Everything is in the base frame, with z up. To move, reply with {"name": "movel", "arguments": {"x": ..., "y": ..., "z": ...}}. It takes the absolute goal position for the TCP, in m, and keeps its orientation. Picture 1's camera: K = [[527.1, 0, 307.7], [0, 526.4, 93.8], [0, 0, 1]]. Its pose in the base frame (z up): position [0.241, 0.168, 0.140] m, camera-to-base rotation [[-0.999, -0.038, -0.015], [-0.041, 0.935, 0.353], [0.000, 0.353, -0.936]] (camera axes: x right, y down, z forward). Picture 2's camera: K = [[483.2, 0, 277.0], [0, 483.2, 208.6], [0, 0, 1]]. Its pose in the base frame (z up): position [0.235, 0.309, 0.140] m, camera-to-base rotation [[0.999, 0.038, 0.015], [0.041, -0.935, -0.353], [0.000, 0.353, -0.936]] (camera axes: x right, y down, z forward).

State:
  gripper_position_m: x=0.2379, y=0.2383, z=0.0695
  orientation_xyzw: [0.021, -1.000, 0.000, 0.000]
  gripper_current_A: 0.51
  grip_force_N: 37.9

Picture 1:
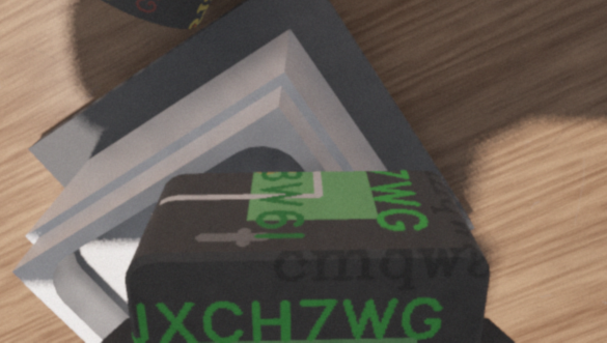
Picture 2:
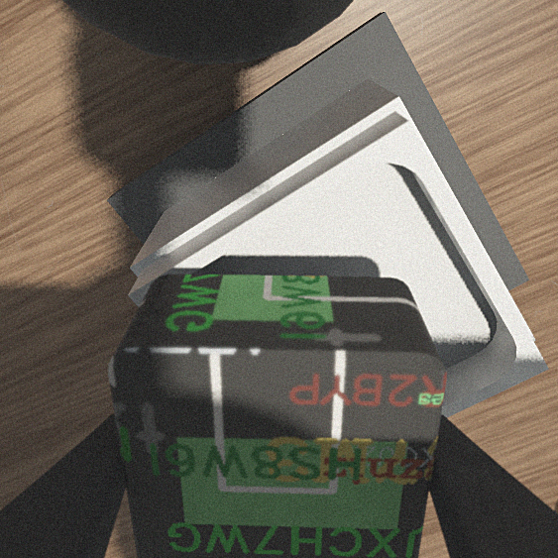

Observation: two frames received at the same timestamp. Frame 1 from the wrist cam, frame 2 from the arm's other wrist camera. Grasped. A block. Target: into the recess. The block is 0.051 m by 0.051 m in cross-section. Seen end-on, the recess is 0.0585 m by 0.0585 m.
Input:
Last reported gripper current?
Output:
0.51 A
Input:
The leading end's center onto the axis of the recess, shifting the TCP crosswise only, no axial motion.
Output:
{"name": "movel", "arguments": {"x": 0.2515, "y": 0.2478, "z": 0.0695}}
